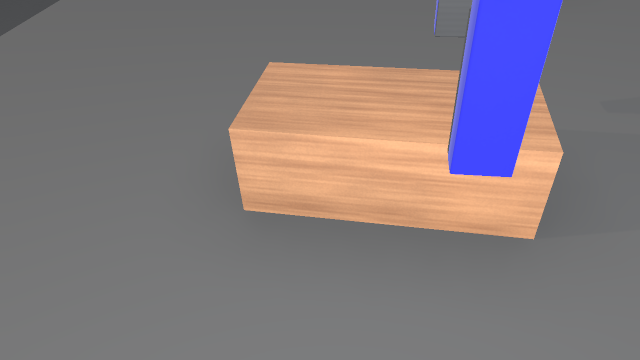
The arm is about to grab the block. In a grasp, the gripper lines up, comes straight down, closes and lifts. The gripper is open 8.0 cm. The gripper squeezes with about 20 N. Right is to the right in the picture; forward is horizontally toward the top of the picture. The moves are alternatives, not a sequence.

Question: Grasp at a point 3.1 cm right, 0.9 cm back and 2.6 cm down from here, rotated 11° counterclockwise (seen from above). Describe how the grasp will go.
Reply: It slips out as the fingers close.

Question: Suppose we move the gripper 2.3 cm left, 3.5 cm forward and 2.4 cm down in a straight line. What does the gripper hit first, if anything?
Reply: The block

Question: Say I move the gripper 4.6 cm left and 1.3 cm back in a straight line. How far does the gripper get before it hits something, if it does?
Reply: All the way
